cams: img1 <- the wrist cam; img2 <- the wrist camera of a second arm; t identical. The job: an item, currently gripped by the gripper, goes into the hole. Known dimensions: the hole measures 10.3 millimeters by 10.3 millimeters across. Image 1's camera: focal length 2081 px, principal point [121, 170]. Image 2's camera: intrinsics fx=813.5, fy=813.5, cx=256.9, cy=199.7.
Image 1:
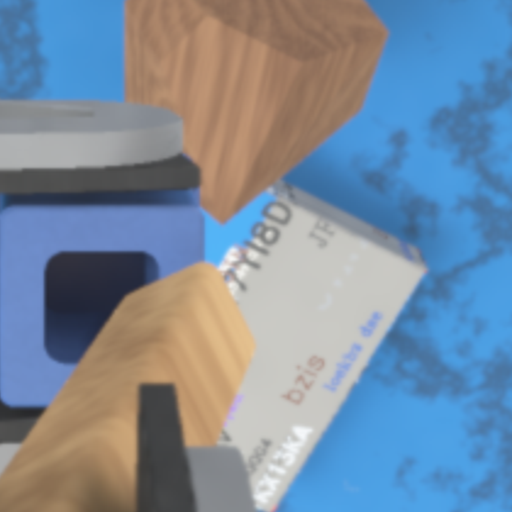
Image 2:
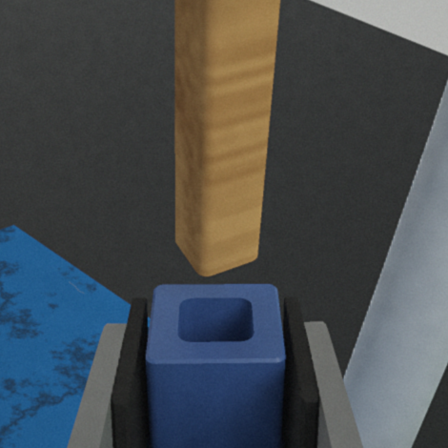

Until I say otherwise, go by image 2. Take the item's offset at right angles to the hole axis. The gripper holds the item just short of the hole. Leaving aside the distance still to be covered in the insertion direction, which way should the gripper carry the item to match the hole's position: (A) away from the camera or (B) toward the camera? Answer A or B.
B
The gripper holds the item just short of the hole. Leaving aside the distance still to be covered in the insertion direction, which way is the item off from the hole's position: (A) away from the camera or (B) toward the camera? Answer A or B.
A
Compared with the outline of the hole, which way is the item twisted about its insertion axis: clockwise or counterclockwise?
It's twisted counterclockwise.
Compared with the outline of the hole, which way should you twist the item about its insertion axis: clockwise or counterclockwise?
Twist it clockwise.
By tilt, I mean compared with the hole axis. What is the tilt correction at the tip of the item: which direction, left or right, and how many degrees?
Right, 2°
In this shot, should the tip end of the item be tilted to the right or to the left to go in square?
It should be tilted to the right.
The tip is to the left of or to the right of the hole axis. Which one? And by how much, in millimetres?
0.0 mm
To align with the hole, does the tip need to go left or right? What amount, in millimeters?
0.0 mm
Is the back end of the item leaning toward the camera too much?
Yes
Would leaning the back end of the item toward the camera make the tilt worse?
Yes
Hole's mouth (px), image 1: [101, 307]
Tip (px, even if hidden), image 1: [188, 325]
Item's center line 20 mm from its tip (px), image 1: [151, 393]
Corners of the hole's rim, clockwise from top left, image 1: [43, 250], [160, 250], [159, 363], [43, 364]
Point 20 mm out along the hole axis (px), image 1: [112, 364]
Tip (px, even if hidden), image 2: [216, 250]
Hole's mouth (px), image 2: [215, 319]
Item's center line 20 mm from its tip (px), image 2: [220, 136]
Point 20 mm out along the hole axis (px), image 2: [215, 190]
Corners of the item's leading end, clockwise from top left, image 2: [177, 240], [228, 224], [255, 259], [203, 277]
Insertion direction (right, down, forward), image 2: [-0.02, 0.89, 0.46]
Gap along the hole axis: 6.8 mm
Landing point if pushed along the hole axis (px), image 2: [216, 290]
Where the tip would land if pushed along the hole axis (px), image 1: [182, 307]
